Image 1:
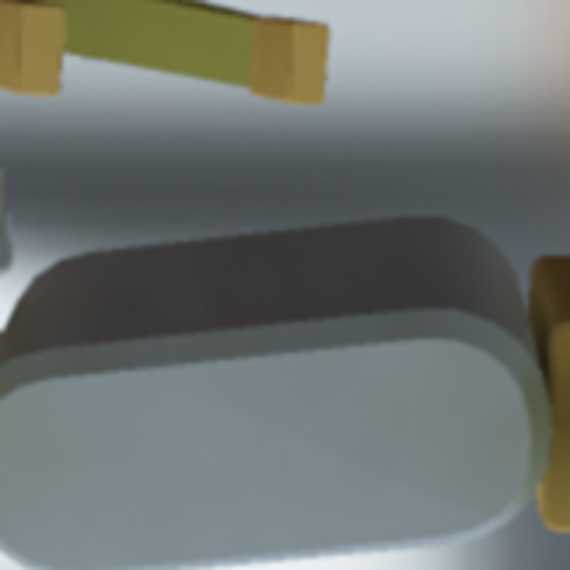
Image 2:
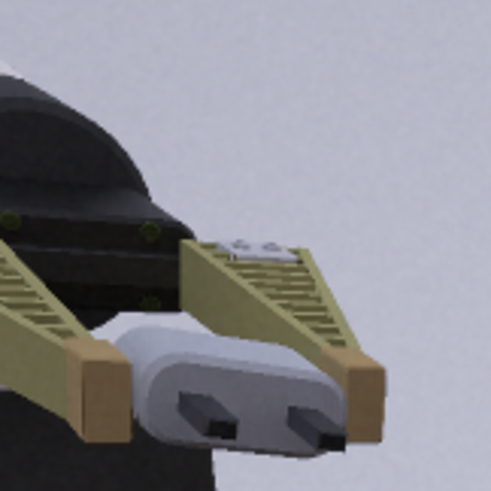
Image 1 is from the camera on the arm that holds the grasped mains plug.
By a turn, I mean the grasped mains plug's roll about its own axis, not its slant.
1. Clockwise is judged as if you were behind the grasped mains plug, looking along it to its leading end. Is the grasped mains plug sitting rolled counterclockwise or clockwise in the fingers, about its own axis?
counterclockwise
